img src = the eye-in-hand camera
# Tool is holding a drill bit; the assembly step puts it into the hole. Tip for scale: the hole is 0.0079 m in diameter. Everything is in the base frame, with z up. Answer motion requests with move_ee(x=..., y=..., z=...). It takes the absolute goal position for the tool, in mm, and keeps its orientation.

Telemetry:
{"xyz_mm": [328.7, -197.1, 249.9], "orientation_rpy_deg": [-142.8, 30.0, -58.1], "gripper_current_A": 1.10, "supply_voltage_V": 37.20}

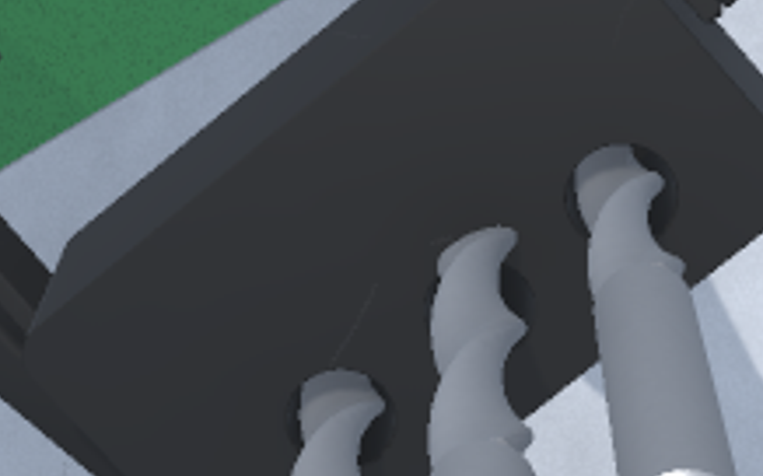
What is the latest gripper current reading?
1.10 A
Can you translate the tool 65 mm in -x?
move_ee(x=263.7, y=-197.1, z=249.9)
